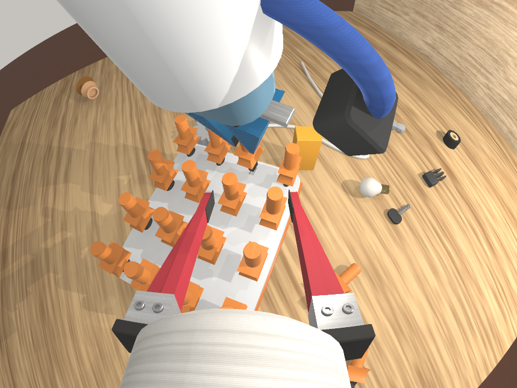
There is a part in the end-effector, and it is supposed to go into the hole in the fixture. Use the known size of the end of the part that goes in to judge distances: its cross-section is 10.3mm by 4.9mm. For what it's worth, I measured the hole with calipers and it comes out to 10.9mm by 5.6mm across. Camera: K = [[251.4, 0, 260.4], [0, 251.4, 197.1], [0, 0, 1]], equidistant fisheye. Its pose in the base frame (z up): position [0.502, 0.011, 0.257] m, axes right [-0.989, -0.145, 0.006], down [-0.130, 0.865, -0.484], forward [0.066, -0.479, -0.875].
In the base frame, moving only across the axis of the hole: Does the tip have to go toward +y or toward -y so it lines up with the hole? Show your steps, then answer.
Move to the right ≈ -0.9 mm, along [-0.98, -0.19, 0.00]
Move away from the viewer ≈ 3.7 mm, along [0.19, -0.98, 0.00]
y: -0.9 × -0.19 + 3.7 × -0.98 = -3.5 mm
=> -y
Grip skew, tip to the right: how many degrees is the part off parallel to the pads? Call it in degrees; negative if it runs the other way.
+7
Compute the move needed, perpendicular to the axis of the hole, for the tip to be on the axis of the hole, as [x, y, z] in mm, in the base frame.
[1.5, -3.4, 0.0]
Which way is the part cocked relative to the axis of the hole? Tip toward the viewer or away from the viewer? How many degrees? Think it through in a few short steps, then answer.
Tip at (253, 167)
20 mm back along its center line: (250, 156)
If it were straight, that would be at (253, 155)
The difference has a component of 0.7 px toward the viewer
At about 0.81 px/mm, that's 0.7 / 0.81 = 0.9 mm
Its upper end leans asin(0.9 / 20) = 3° that way, so its tip points away from the viewer
=> away, 3°
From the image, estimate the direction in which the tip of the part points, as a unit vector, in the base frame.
[-0.11, -0.07, -0.99]
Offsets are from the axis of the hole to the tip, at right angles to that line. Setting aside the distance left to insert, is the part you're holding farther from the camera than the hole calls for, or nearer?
Nearer
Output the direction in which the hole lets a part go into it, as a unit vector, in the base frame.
[0.00, 0.00, -1.00]
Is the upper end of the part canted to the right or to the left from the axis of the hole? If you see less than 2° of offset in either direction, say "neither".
left
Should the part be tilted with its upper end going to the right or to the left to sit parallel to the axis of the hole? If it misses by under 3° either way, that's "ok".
right
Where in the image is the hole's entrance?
(252, 170)
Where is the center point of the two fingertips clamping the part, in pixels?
(246, 142)
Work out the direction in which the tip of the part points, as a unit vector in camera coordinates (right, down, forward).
[0.11, 0.44, 0.89]
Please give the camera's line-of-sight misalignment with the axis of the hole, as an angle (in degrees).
35°
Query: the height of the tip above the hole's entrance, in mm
10.7 mm
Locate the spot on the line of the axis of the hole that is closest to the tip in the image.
(252, 164)
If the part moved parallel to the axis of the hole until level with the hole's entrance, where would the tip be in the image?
(253, 173)
